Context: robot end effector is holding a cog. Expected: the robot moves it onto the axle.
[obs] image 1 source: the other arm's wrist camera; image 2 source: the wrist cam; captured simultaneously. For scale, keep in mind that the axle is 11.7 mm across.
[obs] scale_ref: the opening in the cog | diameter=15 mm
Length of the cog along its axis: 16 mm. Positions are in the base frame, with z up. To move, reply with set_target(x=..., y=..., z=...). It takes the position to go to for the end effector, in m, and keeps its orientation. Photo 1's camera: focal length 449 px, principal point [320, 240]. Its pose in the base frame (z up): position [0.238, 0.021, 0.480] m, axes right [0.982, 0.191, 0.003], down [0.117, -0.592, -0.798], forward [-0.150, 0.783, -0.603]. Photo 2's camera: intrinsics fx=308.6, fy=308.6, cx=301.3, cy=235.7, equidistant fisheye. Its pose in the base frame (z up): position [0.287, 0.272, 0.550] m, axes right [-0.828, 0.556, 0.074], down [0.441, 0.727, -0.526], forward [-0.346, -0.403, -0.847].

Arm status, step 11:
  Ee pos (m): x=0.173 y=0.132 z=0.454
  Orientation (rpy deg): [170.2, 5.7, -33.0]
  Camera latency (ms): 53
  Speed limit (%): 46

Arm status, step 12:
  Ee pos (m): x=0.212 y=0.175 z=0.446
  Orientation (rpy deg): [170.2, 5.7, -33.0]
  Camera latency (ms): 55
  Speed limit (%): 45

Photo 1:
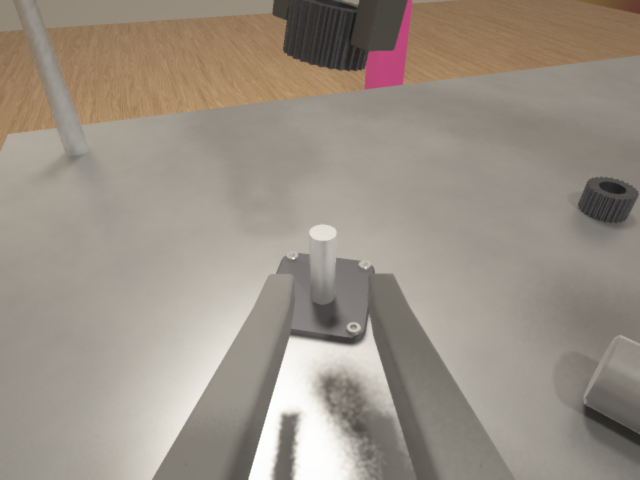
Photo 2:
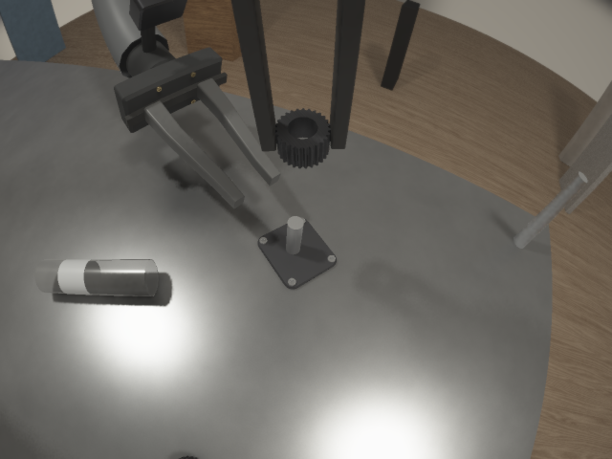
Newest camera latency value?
55 ms
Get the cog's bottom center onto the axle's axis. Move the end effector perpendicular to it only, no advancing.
set_target(x=0.212, y=0.175, z=0.446)
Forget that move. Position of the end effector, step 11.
x=0.173 y=0.132 z=0.454
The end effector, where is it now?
x=0.212 y=0.175 z=0.446
